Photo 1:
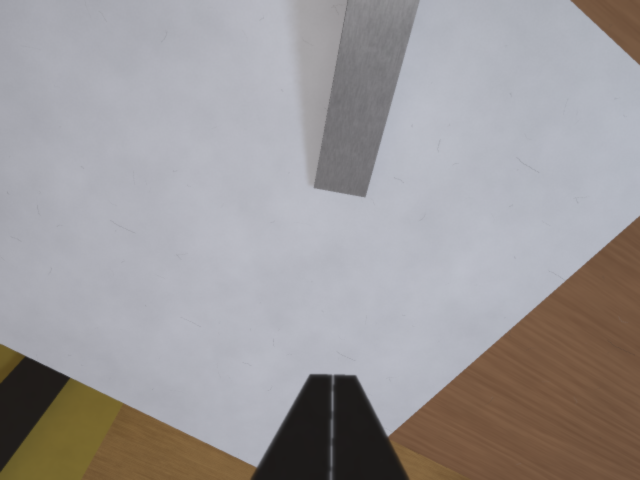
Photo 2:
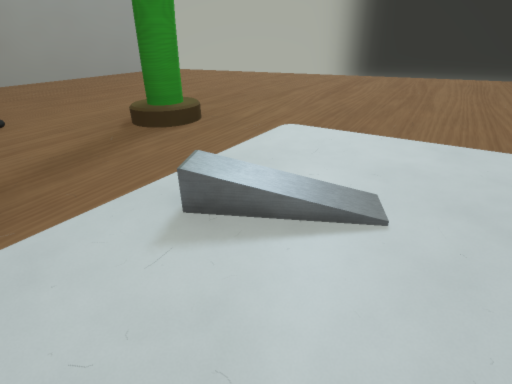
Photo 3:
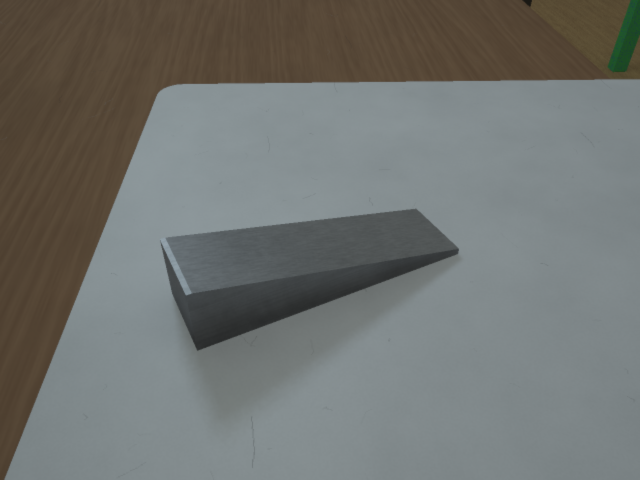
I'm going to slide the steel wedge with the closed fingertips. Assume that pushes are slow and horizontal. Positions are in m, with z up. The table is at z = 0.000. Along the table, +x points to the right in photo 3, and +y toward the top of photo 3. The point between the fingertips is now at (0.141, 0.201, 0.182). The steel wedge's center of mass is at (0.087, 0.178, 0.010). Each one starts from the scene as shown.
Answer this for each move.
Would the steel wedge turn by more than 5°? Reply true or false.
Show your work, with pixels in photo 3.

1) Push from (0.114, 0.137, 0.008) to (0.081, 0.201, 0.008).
Center of mass: (285, 267)
Path: (360, 356) to (273, 234)
Looking along the push, its line passes 0.005 m right of the center of mass.
Pushing on the right turns it counterclockwise.
Answer: true

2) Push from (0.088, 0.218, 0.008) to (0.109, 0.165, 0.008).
Center of mass: (285, 267)
Path: (291, 208) to (342, 294)
Looking along the push, its line passes 0.015 m left of the center of mass.
Pushing on the left turns it clockwise.
Answer: true

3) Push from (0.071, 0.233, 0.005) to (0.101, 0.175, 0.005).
Center of mass: (285, 267)
Path: (257, 195) to (321, 281)
Looking along the push, its line passes 0.011 m left of the center of mass.
Pushing on the left turns it clockwise.
Answer: true
